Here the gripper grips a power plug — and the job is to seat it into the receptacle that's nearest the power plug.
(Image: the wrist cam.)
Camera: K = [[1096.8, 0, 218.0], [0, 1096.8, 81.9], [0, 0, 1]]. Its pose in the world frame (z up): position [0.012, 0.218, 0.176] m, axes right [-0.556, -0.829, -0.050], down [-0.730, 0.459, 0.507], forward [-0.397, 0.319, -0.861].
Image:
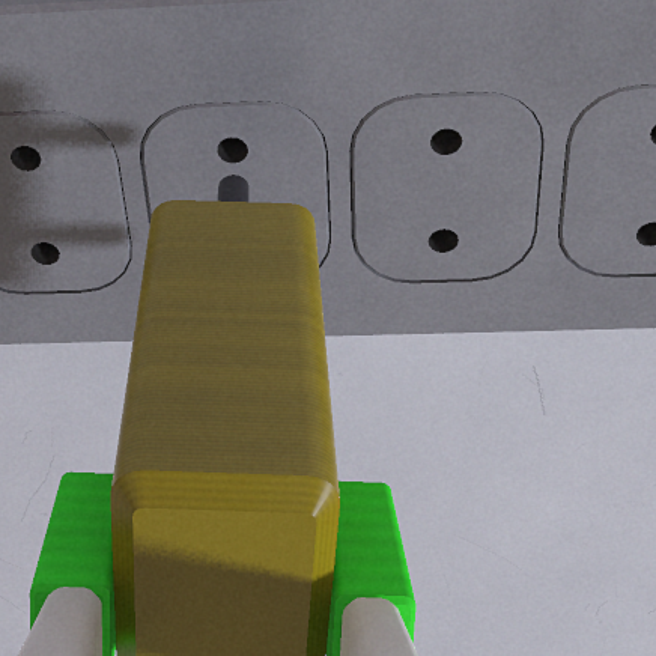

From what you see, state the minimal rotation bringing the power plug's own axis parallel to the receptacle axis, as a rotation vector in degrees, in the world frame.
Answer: [-3, -2, 0]
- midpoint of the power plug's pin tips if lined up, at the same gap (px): [233, 260]
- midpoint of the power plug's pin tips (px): [232, 241]
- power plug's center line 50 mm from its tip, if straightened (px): [213, 540]
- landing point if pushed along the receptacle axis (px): [235, 182]

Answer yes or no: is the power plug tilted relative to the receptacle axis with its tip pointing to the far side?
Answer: yes

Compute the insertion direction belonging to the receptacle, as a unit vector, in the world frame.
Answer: [0.00, 0.00, -1.00]
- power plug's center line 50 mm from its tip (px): [224, 520]
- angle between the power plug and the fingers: 13 degrees

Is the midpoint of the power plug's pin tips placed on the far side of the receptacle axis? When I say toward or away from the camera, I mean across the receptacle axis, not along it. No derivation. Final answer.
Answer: no

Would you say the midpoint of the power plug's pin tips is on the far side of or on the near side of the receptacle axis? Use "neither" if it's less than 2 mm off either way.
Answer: near side

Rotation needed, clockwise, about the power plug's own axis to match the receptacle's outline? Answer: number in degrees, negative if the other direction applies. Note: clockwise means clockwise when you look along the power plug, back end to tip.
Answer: -6

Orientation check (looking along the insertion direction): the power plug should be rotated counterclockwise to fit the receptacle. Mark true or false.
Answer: True

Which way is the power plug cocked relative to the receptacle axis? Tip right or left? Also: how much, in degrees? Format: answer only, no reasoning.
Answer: left, 1 degree
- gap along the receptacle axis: 15 mm

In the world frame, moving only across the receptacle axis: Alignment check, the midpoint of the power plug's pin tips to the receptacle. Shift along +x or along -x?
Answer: -x
